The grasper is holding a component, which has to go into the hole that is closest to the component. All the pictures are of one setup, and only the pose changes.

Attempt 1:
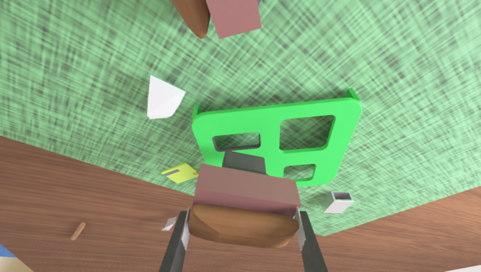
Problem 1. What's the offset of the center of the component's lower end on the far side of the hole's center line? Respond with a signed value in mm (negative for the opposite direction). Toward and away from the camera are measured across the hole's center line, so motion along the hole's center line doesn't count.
7.3
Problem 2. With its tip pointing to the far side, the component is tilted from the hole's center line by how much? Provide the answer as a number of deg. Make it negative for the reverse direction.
11
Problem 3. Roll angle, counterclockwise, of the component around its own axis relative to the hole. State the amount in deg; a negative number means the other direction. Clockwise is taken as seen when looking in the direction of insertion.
-20
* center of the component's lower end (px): (243, 159)
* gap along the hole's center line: 10.6 mm

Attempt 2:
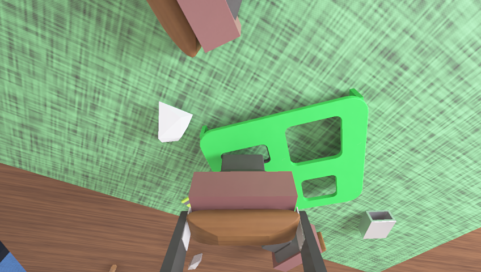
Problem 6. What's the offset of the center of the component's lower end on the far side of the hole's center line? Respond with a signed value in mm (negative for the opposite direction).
0.5
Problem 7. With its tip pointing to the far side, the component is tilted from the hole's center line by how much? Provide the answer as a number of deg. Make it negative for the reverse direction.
1
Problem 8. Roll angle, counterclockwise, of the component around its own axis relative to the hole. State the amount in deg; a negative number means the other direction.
-16
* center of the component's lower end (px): (242, 160)
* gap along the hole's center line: 2.1 mm

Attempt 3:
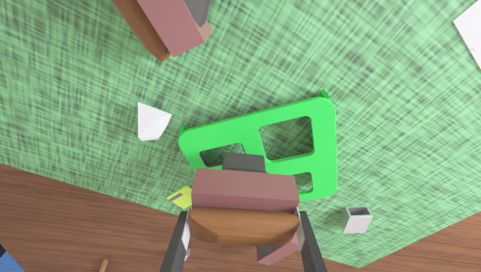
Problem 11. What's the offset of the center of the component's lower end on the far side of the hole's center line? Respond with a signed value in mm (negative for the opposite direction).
-5.2
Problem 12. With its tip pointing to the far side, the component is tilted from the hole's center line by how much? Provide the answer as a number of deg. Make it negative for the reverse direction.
0
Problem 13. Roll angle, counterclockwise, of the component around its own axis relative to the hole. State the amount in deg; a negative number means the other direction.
-23
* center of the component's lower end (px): (243, 159)
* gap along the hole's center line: 8.8 mm

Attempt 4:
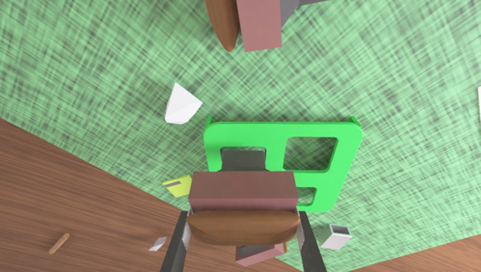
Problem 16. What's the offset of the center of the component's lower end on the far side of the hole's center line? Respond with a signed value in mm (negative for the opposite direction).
-6.8
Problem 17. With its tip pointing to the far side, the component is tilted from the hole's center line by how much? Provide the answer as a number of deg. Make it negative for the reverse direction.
-3
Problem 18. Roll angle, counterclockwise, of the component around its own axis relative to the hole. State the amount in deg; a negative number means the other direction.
0
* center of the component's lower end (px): (243, 156)
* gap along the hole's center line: 8.1 mm

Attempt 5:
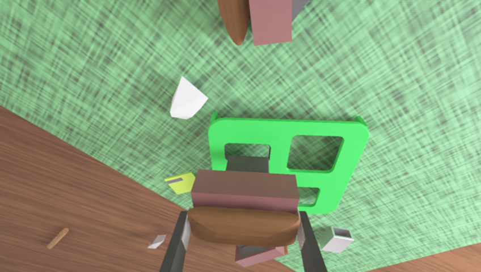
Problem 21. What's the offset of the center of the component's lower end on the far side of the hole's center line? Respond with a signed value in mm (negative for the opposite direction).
1.7
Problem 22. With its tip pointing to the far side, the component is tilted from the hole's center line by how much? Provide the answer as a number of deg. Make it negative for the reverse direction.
3
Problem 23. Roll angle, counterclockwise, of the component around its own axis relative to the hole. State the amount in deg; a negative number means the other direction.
0
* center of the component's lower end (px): (248, 162)
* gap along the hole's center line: 8.5 mm

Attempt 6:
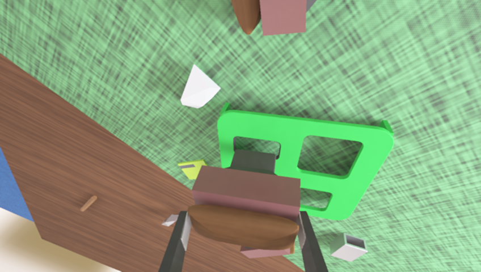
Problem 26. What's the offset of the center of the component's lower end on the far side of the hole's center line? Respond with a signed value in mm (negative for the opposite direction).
2.3
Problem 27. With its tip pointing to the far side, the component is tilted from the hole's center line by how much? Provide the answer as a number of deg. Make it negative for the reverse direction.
0
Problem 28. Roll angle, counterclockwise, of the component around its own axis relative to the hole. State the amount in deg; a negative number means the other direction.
0
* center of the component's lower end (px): (255, 157)
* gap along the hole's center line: 7.0 mm

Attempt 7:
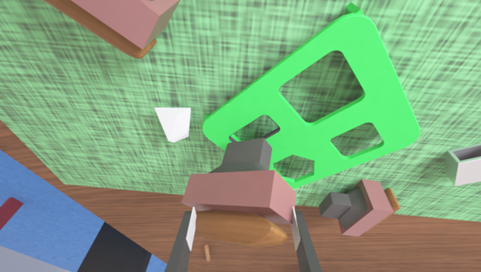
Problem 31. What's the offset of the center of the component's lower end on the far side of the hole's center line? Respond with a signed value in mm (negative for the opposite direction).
2.6
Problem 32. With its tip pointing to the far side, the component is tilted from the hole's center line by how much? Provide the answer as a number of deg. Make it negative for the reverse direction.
-14
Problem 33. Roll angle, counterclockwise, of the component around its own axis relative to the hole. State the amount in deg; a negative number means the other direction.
-13
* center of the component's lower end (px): (249, 144)
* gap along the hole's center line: 8.3 mm

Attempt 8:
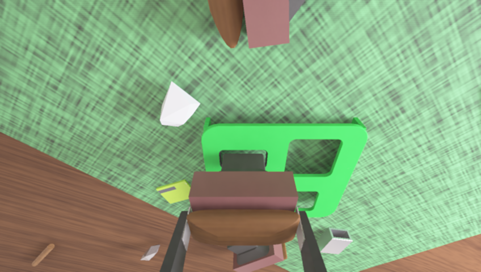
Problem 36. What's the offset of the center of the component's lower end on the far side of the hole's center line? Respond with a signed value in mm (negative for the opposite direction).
0.0
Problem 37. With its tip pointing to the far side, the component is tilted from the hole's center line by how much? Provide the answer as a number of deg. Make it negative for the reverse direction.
0
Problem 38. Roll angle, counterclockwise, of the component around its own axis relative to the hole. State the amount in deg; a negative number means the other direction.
0
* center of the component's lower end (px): (243, 159)
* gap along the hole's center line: 0.1 mm
